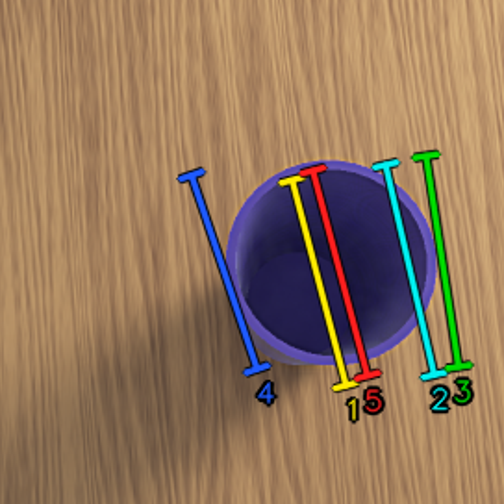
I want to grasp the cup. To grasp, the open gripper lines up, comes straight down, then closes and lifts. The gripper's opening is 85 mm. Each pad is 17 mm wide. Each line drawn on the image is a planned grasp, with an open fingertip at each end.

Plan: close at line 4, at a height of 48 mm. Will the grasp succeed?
No
